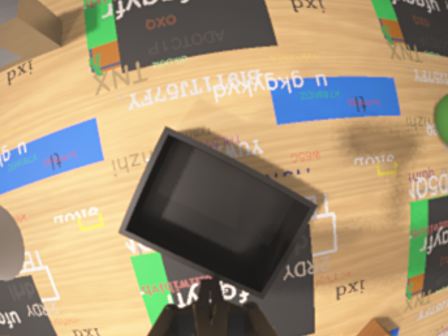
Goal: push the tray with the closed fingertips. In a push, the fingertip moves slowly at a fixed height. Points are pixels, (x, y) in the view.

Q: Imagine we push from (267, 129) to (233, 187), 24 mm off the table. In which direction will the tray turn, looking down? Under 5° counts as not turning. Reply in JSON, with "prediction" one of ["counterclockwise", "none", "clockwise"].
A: {"prediction": "none"}
